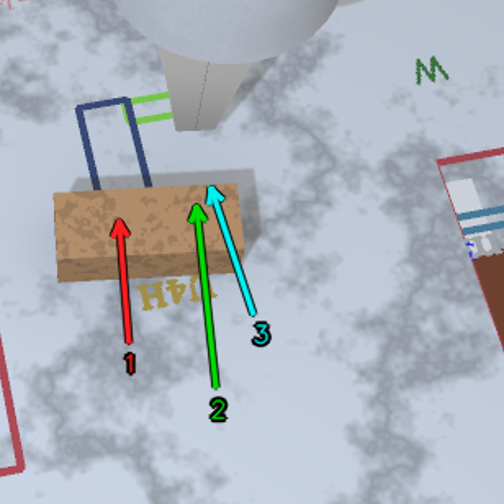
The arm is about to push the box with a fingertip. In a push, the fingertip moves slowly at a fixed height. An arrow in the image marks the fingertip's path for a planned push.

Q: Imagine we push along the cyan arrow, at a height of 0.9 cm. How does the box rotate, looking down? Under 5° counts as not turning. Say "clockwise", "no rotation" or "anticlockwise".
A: anticlockwise

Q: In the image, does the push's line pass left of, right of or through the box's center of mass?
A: Right of it

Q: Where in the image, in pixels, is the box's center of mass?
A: [146, 233]

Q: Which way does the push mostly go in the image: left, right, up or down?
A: up
